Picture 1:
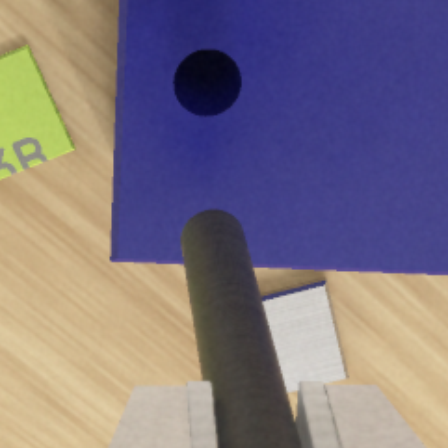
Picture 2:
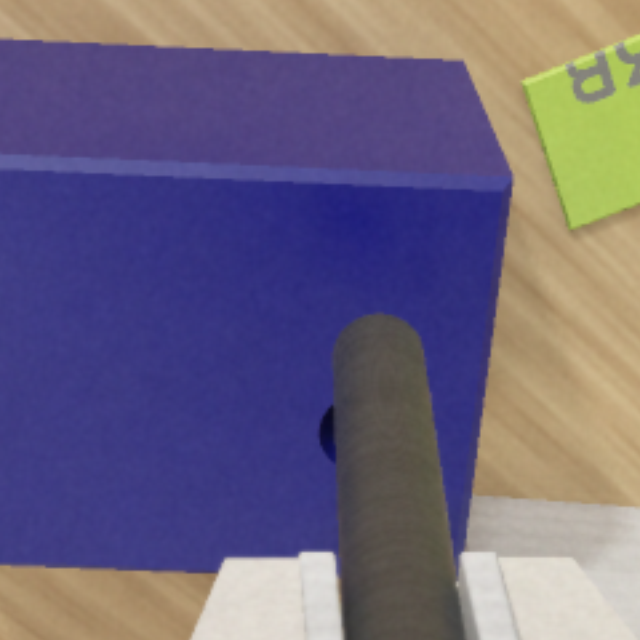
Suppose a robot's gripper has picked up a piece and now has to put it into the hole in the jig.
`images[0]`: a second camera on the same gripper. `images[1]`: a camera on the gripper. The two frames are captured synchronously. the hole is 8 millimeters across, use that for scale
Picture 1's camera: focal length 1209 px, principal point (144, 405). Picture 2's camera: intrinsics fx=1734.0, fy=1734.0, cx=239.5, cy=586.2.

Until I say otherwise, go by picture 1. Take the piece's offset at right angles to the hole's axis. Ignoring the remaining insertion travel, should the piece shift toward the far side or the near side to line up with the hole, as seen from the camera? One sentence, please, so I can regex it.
It should shift toward the near side.
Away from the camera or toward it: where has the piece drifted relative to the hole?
Away from it
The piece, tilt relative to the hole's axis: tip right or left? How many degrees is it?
Left, 2°
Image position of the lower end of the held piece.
(212, 239)
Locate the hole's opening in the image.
(207, 83)
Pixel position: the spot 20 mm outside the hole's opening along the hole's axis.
(216, 140)
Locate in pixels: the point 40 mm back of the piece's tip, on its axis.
(253, 430)
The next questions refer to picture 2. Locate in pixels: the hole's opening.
(363, 432)
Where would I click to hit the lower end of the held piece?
(377, 356)
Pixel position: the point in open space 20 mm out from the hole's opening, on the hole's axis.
(379, 543)
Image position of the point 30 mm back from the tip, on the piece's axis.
(395, 546)
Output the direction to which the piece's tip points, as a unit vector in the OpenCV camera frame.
[0.03, -0.52, 0.85]
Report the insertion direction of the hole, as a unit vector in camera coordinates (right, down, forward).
[0.00, -0.52, 0.85]
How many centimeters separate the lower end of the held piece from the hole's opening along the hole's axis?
1.4 cm
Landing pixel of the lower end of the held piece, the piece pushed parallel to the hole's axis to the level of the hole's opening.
(366, 290)
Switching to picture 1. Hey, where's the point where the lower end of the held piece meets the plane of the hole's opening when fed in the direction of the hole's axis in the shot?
(206, 193)
